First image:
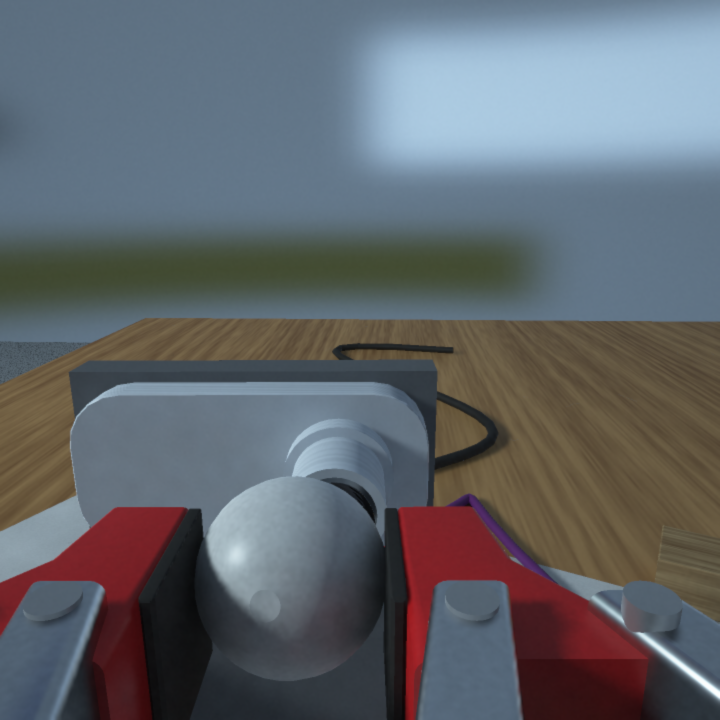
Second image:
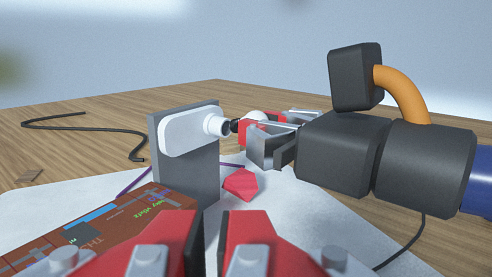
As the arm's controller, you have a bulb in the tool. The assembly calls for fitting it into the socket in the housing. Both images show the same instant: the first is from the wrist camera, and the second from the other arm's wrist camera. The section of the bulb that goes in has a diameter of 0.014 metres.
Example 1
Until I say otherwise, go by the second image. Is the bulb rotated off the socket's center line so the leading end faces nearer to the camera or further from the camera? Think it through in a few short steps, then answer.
Leading end at [234, 126]
10 mm back along its center line: [241, 125]
If it were straight, that would be at [242, 128]
The difference has a component of 1.5 px nearer to the camera
At about 0.62 px/mm, that's 1.5 / 0.62 = 2.4 mm
Its tail end leans asin(2.4 / 10) = 14° that way, so its leading end points further from the camera
So: Further

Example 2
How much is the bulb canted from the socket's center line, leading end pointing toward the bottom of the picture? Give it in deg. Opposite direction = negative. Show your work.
Leading end at [234, 126]
10 mm back along its center line: [241, 125]
If it were straight, that would be at [242, 128]
The difference has a component of 2.6 px toward the top of the picture
At about 1.09 px/mm, that's 2.6 / 1.09 = 2.4 mm
Its tail end leans asin(2.4 / 10) = 14° that way, so its leading end points toward the bottom of the picture
So: 14

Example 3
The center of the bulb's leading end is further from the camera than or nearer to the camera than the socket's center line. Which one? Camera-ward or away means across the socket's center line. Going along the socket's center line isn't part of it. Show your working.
The second image: leading end at [234, 126], socket at [226, 128]
The first image: leading end at [335, 522], socket at [335, 516]
Let g be the gap along the axis, d the offset away from the second image's camera, and s the offset downward in the second image
s ≈ -3.8 mm
In the second image it looks 6.4 mm out along the axis: 0.79 g + 0.61 d + 0.01 s = 6.4
In the first image it looks 0.2 mm across the axis (right is positive): 0.95 d - 0.3 s = 0.2
Solving: g = 8.9 mm, d = -1.0 mm
So: Nearer
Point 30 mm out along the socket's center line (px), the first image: [324, 629]
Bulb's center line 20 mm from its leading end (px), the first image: [309, 553]
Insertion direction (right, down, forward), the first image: [0.01, -0.26, 0.97]
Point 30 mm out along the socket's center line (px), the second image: [252, 135]
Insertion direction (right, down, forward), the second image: [-0.80, -0.23, 0.55]
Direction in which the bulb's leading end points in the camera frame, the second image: [-0.69, 0.04, 0.73]
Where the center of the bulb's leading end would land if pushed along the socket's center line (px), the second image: [227, 124]
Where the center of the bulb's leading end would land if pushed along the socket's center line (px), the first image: [337, 497]
